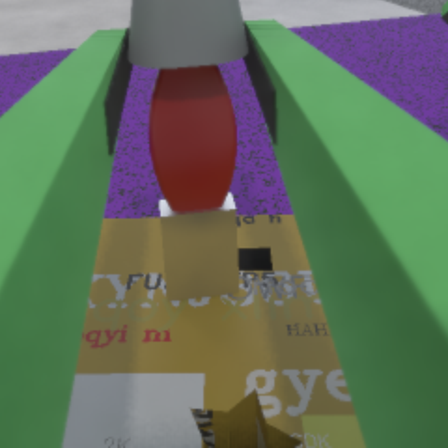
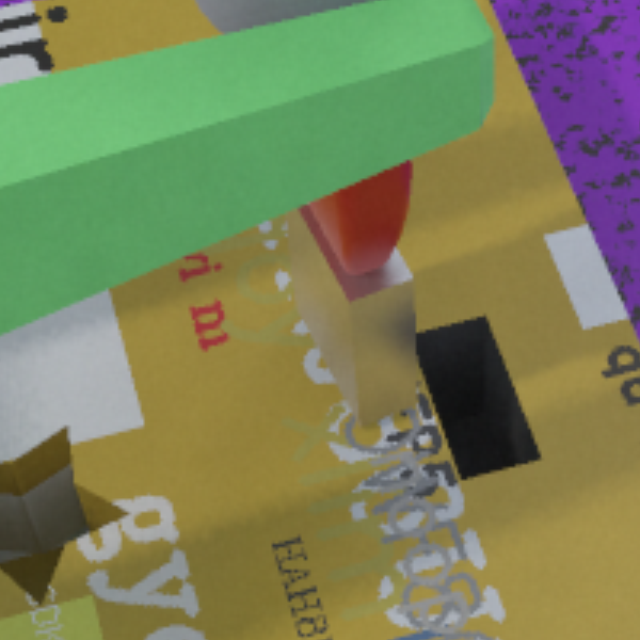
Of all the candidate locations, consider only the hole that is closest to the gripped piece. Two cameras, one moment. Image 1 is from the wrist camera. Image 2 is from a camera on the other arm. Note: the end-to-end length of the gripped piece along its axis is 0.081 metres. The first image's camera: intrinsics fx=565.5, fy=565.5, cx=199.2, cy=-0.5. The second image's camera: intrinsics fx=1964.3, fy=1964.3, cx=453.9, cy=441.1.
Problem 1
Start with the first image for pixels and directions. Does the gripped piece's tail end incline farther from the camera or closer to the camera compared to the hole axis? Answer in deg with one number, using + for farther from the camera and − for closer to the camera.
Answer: 0.0
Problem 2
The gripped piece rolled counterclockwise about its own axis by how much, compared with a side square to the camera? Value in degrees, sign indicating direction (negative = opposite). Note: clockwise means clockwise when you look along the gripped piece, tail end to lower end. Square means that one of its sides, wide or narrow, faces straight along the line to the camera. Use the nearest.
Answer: 3.4
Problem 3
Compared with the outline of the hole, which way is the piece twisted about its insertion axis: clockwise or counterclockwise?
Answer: It's twisted counterclockwise.
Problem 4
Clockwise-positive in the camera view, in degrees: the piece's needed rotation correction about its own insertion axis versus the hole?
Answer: 8.1°
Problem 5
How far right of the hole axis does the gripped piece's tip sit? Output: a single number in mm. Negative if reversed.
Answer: -7.9
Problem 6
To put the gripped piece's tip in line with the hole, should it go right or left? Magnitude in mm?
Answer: right, 7.9 mm
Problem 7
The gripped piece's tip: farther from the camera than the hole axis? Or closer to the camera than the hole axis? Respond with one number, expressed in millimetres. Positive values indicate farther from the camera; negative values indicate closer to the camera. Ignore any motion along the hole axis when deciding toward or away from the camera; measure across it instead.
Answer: -9.6
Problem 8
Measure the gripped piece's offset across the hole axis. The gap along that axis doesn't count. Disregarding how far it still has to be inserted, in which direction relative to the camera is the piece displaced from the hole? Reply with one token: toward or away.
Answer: toward
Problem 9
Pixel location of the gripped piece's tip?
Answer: [202, 287]
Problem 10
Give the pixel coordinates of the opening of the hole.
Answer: [234, 259]
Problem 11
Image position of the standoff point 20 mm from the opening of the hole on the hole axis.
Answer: [230, 185]
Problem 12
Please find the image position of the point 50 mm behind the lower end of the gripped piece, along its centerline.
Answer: [189, 79]
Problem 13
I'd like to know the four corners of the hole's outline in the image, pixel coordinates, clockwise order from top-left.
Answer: [197, 249], [270, 247], [273, 270], [196, 271]
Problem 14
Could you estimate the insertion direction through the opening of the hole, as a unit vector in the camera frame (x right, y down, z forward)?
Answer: [0.05, 0.97, 0.22]
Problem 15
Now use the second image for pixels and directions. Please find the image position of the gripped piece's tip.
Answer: [356, 359]
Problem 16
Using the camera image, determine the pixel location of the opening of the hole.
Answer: [473, 395]
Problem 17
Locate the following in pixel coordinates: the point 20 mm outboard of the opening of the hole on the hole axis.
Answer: [474, 272]
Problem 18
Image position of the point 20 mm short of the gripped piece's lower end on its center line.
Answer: [346, 233]
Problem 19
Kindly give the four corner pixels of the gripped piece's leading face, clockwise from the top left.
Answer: [299, 313], [353, 293], [415, 406], [359, 427]
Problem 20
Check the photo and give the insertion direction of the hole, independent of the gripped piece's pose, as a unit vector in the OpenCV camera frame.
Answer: [0.00, 0.54, 0.84]
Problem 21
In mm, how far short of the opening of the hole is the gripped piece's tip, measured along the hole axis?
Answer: 0.4 mm
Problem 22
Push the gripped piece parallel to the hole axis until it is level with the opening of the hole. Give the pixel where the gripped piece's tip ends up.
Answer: [356, 361]
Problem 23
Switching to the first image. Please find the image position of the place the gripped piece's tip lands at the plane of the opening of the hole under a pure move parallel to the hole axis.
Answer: [202, 289]
